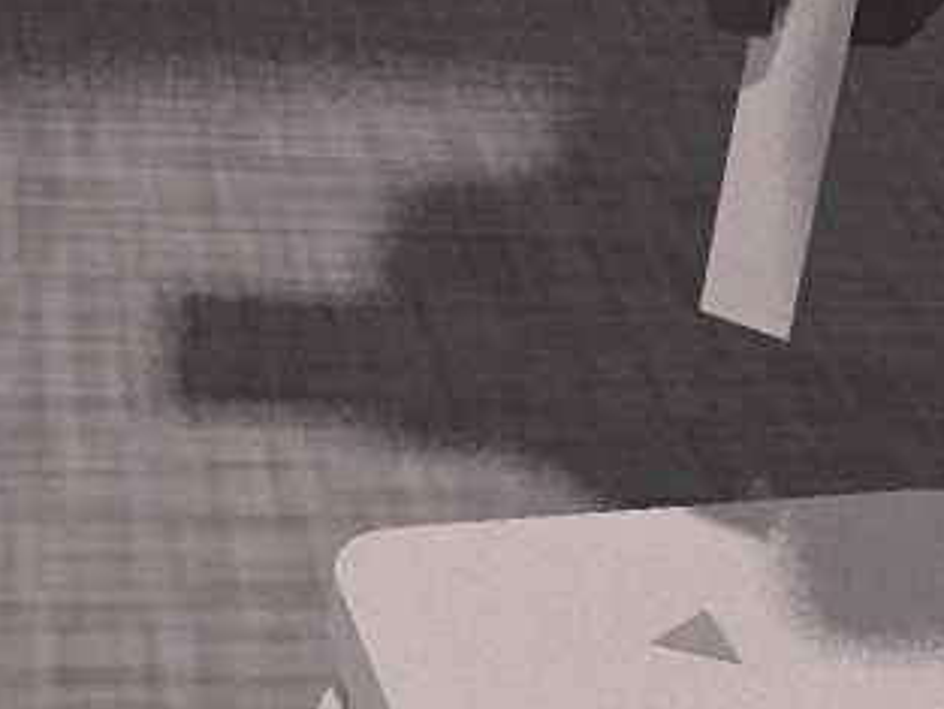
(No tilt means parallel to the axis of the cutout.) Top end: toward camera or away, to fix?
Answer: away
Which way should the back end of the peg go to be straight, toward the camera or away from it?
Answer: Away from the camera, by 2°.
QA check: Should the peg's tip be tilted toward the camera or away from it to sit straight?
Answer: The tip should be tilted 2° toward the camera.
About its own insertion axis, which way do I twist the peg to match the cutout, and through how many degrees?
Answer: Counterclockwise, through 13 degrees.
